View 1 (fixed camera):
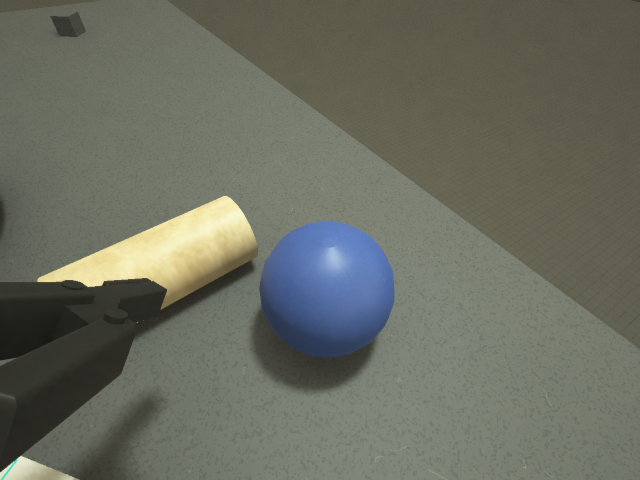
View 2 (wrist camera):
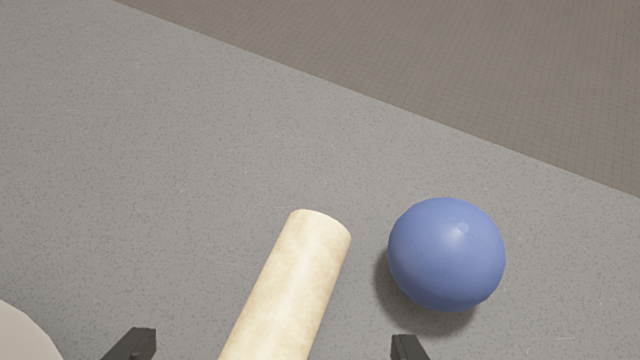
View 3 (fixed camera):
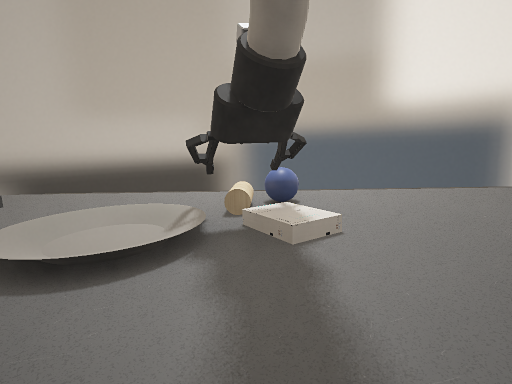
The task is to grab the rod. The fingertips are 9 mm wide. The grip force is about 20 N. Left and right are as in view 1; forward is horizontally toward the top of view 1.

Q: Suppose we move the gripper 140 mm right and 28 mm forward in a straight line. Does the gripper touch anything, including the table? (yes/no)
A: no
